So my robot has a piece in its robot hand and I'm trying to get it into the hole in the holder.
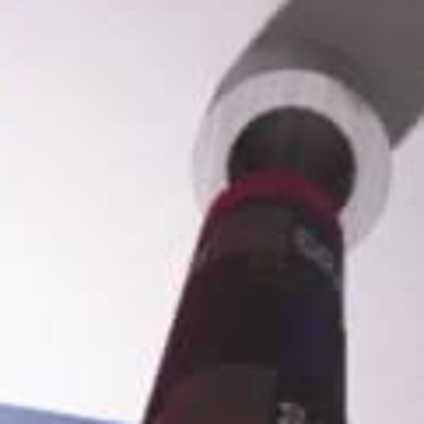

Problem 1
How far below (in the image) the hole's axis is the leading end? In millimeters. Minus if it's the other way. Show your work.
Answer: Leading end at [271, 241], hole at [291, 170]
Gap along the axis ≈ 31.0 mm
Pushed straight in, it lands at [279, 183]
Its miss has a component of 13.2 px down in the image
Scale that way ≈ 8.51 px/mm
Offset = 13.2 / 8.51 = 1.6 mm
So: 1.6
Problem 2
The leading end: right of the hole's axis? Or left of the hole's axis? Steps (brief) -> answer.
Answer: Leading end at [271, 241], hole at [291, 170]
Gap along the axis ≈ 31.0 mm
Pushed straight in, it lands at [279, 183]
Its miss has a component of 11.9 px left
Scale that way ≈ 8.57 px/mm
Offset = 11.9 / 8.57 = 1.4 mm
So: Left
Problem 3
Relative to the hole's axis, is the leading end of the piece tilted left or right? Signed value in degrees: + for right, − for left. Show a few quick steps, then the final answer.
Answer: Leading end at [271, 241]
50 mm back along its center line: [251, 386]
If it were straight, that would be at [253, 382]
The difference has a component of 1.7 px left
At about 13.05 px/mm, that's 1.7 / 13.05 = 0.1 mm
Its tail end leans asin(0.1 / 50) = 0° that way
So: 0
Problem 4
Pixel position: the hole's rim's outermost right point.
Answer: [356, 170]
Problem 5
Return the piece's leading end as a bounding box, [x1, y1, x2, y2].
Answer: [209, 179, 334, 302]
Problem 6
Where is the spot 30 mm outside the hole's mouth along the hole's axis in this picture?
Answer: [285, 223]
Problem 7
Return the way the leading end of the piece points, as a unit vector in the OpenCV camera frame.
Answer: [-0.02, -0.05, 1.00]
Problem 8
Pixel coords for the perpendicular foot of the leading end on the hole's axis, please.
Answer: [285, 226]
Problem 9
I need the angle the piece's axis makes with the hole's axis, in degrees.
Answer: 0 degrees
